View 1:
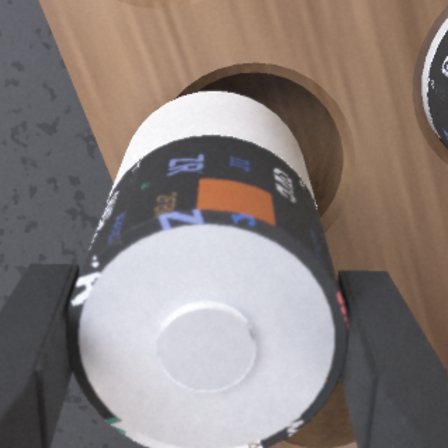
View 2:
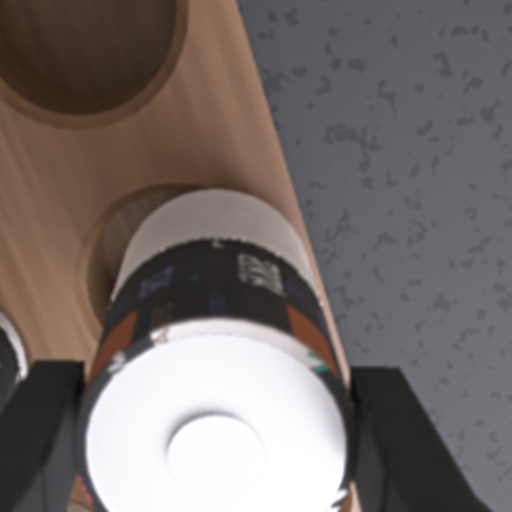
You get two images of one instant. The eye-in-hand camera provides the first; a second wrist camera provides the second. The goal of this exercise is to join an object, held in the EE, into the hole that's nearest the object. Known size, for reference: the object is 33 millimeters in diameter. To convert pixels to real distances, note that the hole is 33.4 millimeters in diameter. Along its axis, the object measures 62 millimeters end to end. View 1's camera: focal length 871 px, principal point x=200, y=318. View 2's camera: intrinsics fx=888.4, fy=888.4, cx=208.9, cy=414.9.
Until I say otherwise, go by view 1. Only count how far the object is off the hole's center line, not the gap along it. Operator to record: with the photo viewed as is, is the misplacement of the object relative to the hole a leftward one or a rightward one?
Leftward
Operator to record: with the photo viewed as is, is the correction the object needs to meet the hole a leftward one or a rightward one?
Rightward
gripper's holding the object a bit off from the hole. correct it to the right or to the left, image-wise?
to the right
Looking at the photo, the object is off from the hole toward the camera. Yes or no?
No
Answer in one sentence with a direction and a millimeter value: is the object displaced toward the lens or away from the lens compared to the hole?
It is displaced 1 mm away from the lens.
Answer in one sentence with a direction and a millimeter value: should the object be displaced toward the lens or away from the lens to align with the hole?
It should be displaced 1 mm toward the lens.
